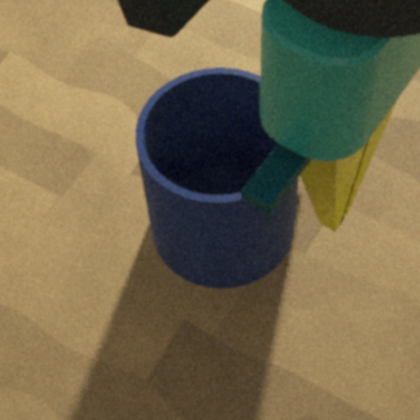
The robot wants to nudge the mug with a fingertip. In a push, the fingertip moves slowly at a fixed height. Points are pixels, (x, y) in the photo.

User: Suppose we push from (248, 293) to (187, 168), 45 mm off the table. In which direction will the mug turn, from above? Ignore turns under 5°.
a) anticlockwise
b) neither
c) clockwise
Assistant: c
